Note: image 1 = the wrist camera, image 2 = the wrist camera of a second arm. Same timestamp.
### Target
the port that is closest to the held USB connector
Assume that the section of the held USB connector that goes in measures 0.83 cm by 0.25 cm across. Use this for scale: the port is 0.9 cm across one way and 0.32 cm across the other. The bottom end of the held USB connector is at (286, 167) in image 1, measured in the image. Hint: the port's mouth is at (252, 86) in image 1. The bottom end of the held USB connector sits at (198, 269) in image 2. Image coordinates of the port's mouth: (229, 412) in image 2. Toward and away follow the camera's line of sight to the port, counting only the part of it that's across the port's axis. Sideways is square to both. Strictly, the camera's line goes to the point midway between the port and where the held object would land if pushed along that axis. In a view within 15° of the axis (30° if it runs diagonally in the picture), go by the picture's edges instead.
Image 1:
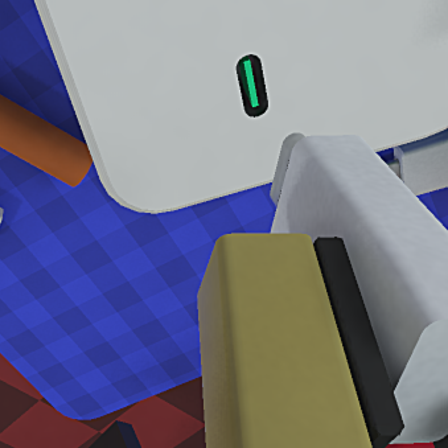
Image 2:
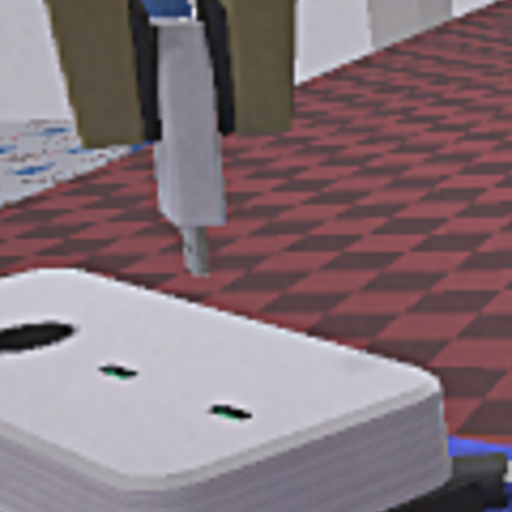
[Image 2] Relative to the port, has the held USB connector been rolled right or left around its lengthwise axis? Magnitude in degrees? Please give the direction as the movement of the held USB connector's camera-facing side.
21 deg left

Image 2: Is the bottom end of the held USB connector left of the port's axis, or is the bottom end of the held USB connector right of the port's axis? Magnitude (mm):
0.6 mm left

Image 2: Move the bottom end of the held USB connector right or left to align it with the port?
Right

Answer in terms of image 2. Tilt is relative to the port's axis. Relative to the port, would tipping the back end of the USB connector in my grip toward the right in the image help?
No

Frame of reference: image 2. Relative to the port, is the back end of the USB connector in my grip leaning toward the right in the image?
Yes

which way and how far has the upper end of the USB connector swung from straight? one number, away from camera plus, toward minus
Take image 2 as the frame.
+2°

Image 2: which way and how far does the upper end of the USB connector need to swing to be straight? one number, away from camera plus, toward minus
-2°

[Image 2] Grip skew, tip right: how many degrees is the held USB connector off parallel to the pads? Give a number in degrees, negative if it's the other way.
-2

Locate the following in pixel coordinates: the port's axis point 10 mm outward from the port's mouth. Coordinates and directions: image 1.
(269, 122)

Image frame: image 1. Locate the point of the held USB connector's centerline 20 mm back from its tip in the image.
(364, 279)

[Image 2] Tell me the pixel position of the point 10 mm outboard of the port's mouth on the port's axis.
(217, 345)

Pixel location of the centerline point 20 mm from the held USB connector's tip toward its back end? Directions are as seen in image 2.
(183, 119)

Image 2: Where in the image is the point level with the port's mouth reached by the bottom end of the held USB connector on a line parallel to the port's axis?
(224, 413)

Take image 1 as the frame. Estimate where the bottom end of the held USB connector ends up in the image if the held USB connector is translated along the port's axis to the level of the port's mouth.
(247, 85)
